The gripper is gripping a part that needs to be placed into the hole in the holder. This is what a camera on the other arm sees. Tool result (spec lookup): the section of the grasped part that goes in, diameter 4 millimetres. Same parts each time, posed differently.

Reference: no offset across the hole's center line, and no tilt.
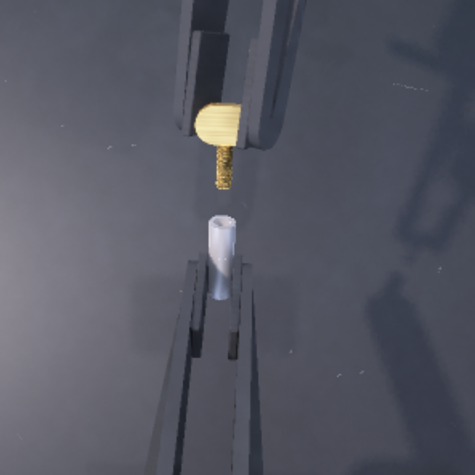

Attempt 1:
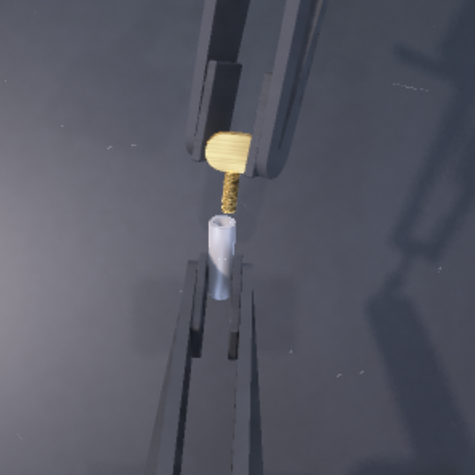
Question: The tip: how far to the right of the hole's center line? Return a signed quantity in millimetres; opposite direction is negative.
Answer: 2

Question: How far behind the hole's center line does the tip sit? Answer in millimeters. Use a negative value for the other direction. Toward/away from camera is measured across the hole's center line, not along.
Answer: 2
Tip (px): [228, 210]
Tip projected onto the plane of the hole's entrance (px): [228, 217]
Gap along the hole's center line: 2 mm

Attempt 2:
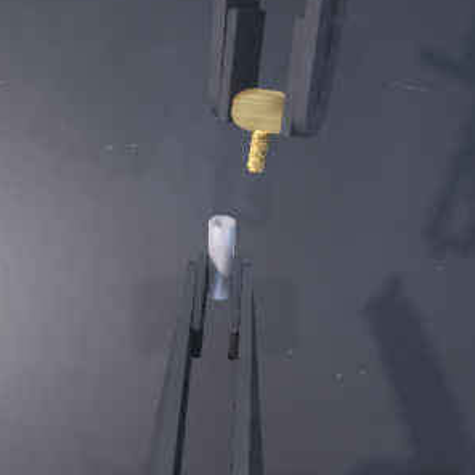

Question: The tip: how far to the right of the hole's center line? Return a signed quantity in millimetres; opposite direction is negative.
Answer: 8

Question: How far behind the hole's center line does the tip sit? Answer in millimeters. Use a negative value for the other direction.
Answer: -4
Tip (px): [255, 167]
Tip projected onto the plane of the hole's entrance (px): [251, 231]
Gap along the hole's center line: 18 mm

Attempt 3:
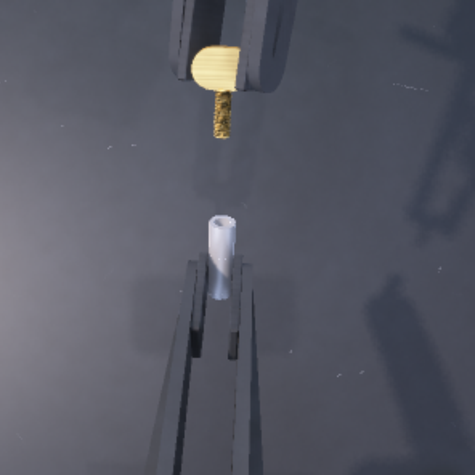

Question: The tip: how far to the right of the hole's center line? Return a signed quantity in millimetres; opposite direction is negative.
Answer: -1

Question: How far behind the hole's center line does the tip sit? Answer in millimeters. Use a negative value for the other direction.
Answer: -2
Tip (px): [221, 135]
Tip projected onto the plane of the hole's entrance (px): [219, 225]
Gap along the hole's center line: 26 mm

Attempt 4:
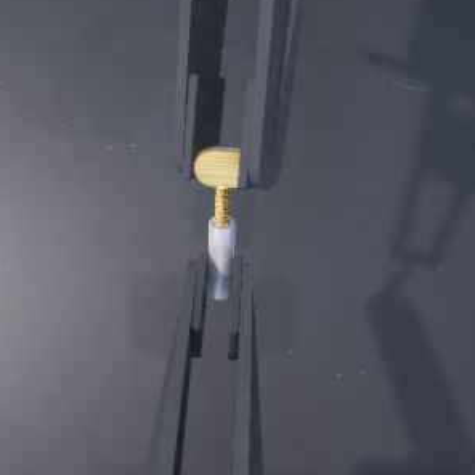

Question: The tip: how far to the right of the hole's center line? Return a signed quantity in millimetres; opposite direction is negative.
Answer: 0

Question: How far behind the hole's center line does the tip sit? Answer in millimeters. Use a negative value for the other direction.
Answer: -2
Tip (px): [221, 222]
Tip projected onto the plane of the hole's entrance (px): [221, 224]
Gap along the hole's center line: 1 mm

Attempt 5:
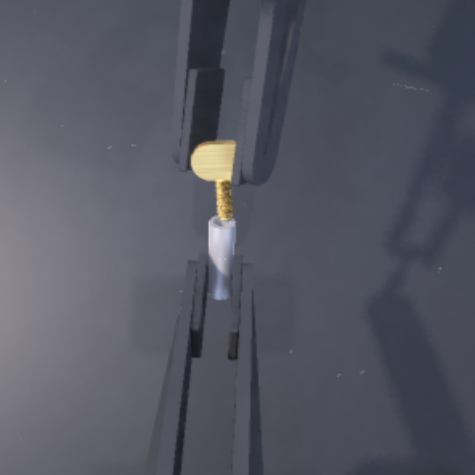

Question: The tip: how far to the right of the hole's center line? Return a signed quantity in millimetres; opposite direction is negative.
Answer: 1

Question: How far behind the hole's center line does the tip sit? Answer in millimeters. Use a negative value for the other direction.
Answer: 1
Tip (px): [225, 216]
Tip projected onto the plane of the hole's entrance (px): [225, 220]
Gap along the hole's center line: 1 mm

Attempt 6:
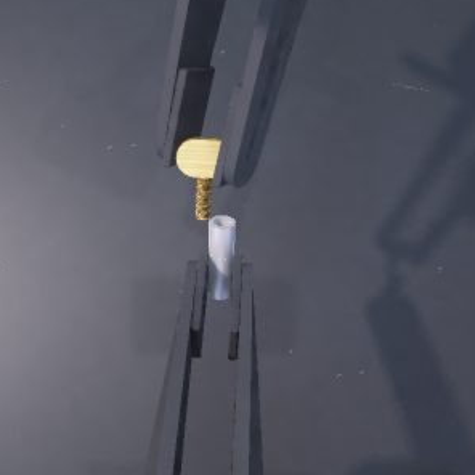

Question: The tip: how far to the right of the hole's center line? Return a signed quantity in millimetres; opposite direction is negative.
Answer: -5

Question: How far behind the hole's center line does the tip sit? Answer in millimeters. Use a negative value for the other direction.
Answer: 2
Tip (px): [202, 217]
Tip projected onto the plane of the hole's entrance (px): [202, 218]
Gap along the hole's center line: 0 mm
